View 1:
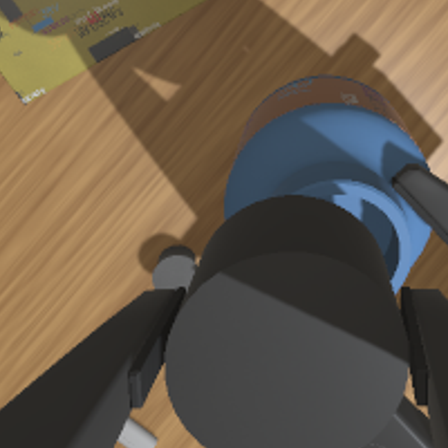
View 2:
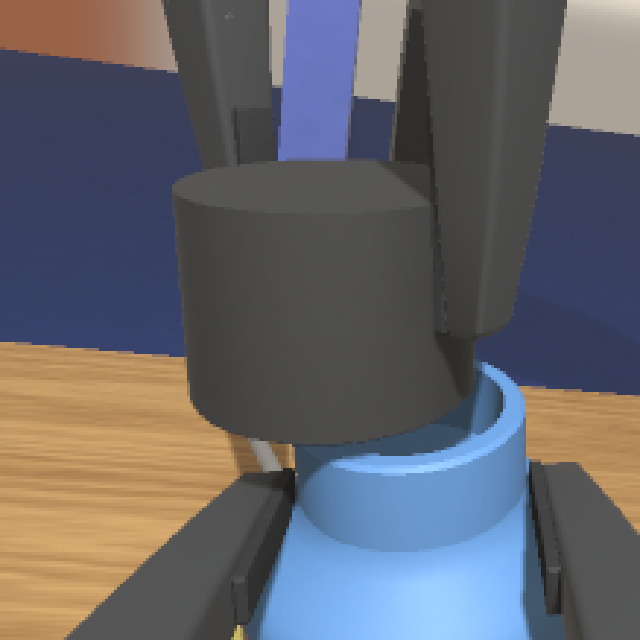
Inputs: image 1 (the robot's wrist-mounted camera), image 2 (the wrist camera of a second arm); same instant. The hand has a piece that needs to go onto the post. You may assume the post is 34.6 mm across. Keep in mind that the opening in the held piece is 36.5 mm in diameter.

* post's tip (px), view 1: [336, 254]
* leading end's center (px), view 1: [292, 285]
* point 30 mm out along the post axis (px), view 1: [346, 336]
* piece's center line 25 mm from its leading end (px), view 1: [289, 350]
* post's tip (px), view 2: [409, 401]
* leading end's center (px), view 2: [336, 377]
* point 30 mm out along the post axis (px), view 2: [398, 206]
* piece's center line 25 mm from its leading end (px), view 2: [331, 214]
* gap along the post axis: 3 mm
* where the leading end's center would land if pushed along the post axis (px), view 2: [337, 395]
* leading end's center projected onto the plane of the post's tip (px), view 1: [293, 278]
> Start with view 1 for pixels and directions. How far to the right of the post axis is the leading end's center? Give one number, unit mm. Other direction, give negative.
-10
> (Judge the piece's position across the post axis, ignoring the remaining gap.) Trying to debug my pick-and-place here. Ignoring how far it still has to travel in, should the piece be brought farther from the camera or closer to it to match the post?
Closer
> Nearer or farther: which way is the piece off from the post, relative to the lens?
Farther
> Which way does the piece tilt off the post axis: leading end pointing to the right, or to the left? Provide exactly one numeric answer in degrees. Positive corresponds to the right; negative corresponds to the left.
0.3
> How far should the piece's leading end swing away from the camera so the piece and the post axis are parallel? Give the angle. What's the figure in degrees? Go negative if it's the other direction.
-4.2
